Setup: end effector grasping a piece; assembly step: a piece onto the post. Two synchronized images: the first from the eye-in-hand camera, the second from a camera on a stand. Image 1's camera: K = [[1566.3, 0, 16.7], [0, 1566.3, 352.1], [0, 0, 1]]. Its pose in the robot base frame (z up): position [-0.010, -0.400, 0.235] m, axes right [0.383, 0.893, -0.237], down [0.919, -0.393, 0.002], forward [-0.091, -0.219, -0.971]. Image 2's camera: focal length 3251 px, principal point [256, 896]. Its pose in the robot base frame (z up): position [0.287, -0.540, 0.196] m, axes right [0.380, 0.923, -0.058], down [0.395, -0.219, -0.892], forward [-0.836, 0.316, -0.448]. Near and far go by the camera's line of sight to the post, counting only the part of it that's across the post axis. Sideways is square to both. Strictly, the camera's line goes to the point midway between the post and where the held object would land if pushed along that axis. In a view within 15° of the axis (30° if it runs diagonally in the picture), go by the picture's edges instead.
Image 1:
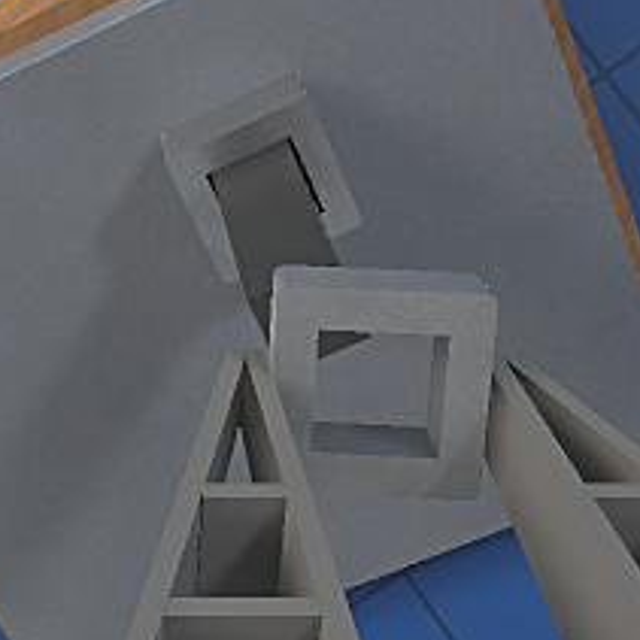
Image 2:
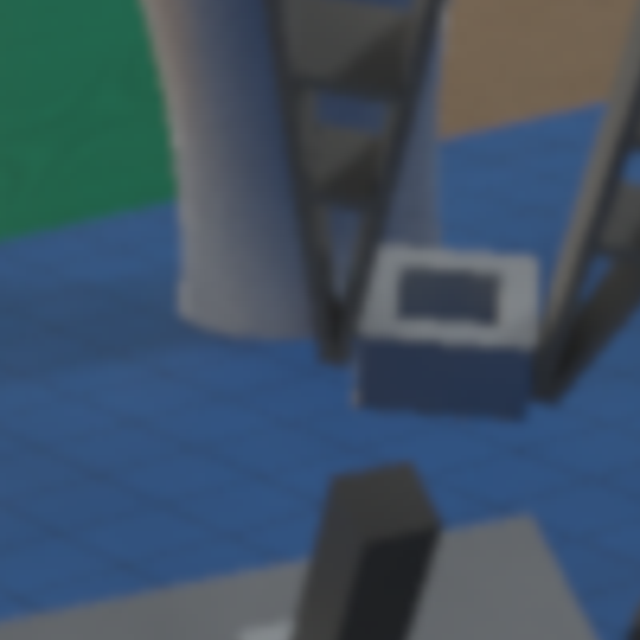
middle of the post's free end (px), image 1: [309, 319]
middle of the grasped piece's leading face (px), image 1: [369, 366]
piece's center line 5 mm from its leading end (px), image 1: [374, 381]
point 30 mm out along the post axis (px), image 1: [368, 488]
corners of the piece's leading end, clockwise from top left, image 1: [274, 264], [481, 272], [463, 467], [262, 456]
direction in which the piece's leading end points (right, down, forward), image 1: [0.13, -0.25, 0.96]
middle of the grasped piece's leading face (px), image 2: [442, 371]
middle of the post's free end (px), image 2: [387, 500]
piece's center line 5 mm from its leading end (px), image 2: [446, 329]
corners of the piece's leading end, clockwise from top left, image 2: [360, 319], [529, 332], [527, 424], [351, 410]
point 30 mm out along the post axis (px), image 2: [443, 304]
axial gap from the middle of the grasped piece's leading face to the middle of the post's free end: 16.6 mm
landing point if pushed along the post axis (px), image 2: [411, 476]
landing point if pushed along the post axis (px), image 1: [336, 283]
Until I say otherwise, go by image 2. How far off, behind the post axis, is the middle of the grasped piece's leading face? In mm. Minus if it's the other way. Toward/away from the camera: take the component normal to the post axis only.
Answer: 4.3
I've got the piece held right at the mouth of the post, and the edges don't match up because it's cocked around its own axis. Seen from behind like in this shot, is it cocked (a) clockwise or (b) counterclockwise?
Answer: a
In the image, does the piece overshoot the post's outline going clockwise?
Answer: Yes.
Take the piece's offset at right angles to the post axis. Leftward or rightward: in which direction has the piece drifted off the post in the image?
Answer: Rightward
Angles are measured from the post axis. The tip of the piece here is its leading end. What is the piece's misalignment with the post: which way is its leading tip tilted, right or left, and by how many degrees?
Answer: Right, 9.2 degrees
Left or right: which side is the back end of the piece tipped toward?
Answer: Left
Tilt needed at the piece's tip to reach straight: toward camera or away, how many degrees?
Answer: Away, 13.4°
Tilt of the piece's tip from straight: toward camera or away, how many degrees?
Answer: Toward, 13.4°
